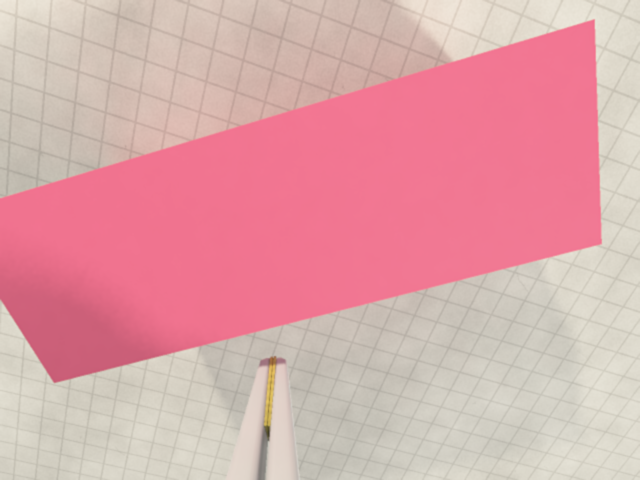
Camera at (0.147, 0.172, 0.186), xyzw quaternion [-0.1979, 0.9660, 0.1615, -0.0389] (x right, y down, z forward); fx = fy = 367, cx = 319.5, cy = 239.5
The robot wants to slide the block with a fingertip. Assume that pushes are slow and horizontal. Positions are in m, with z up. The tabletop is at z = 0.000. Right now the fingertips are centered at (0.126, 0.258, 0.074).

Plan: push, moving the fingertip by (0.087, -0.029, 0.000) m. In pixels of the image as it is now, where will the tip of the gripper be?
(43, 202)

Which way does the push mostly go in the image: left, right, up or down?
left

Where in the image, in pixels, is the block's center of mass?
(291, 195)

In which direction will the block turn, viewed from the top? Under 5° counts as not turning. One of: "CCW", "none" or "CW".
CW

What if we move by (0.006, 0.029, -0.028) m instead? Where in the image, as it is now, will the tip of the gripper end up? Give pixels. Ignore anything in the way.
(246, 368)

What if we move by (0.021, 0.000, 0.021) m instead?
(202, 386)

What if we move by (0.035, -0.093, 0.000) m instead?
(275, 66)

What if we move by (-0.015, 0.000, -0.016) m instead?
(312, 351)

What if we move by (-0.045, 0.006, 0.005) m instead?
(379, 424)

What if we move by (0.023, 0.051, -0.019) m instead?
(191, 407)

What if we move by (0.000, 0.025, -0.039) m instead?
(265, 351)

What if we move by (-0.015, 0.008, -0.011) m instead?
(304, 373)
